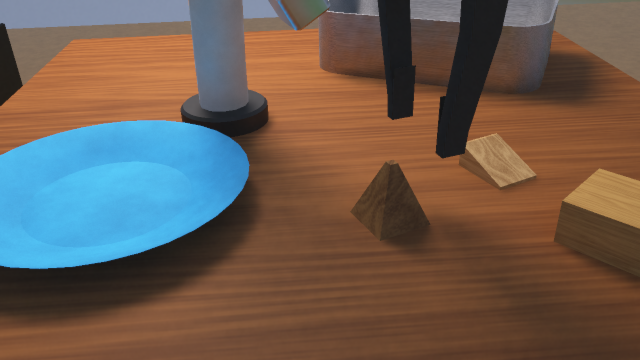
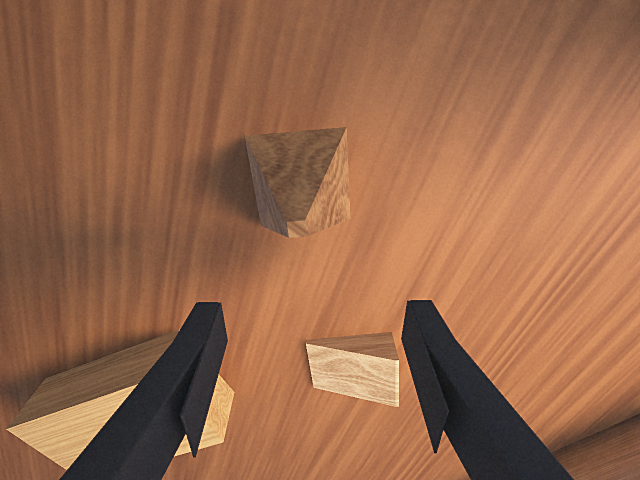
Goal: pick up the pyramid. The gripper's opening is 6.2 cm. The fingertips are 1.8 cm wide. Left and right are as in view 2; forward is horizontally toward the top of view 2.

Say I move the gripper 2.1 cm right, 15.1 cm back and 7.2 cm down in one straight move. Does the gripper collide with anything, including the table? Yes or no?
Yes

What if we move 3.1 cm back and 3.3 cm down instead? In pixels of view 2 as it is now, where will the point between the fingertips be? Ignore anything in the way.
(314, 323)

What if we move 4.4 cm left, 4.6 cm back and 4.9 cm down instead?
(230, 322)

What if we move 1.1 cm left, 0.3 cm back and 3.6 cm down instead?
(288, 269)

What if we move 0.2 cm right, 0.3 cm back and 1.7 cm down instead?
(319, 297)
